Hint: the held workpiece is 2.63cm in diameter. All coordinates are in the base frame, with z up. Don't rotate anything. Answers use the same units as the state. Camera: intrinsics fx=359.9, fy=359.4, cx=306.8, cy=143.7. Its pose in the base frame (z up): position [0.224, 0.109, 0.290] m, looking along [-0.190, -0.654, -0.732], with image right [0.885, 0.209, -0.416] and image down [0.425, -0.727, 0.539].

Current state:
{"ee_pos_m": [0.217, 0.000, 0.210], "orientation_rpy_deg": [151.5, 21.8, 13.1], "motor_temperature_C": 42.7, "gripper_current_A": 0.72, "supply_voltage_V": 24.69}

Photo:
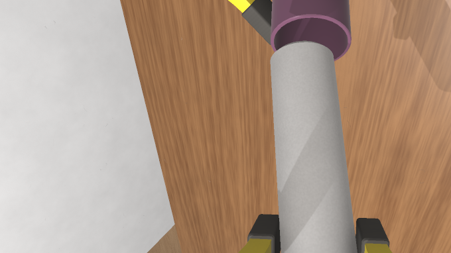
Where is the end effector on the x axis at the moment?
0.217 m
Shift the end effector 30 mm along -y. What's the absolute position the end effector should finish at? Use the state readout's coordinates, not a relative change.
[0.217, -0.030, 0.210]
